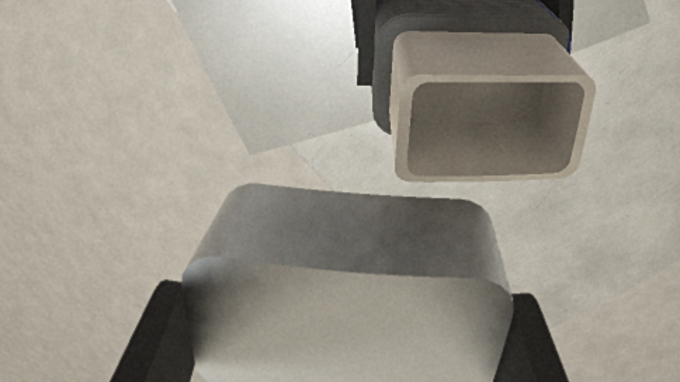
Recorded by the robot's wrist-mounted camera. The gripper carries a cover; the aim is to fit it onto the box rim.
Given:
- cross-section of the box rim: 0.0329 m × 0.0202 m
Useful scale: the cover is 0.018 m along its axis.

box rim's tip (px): (496, 131)
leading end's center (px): (353, 264)
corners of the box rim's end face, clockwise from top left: (401, 74), (598, 74), (576, 177), (393, 181)
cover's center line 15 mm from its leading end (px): (344, 335)
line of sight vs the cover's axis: 39 deg
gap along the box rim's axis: 17.0 mm
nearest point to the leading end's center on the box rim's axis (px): (522, 190)
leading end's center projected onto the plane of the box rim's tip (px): (355, 197)
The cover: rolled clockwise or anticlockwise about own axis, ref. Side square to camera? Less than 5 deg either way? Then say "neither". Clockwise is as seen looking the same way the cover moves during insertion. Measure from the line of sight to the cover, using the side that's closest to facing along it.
neither
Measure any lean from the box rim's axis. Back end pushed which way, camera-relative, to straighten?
Away from the camera.
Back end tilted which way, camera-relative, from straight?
Toward the camera.
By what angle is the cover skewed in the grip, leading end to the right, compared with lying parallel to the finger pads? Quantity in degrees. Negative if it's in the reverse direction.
4
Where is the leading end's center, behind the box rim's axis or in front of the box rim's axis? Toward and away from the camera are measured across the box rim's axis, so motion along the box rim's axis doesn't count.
behind
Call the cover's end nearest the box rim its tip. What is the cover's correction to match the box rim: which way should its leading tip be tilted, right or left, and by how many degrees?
Left, 2 degrees
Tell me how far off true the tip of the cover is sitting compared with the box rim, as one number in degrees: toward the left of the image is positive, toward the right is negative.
-2°
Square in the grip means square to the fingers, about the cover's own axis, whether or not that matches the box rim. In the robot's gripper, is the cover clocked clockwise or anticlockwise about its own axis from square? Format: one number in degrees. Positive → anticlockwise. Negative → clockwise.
-1
